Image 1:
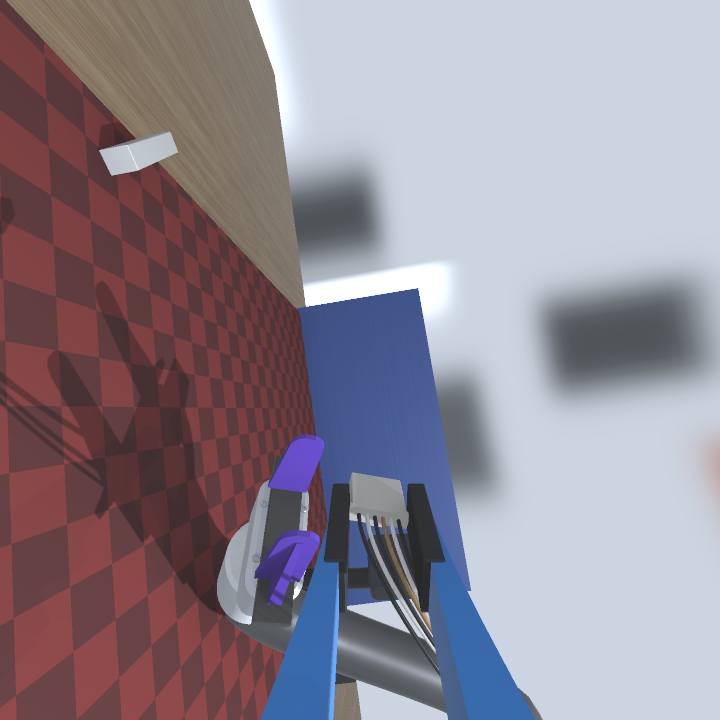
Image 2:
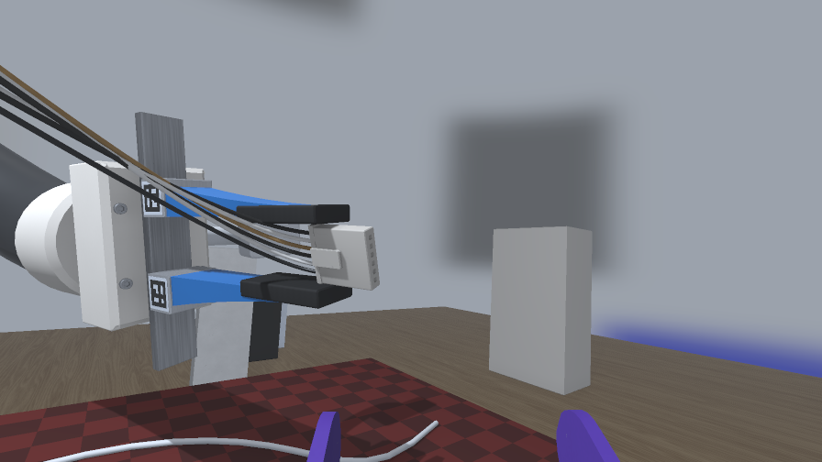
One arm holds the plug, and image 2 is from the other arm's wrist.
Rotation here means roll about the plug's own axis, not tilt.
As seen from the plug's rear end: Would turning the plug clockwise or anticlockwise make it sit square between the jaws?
Anticlockwise
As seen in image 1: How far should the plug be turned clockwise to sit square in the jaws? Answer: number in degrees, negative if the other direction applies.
-12
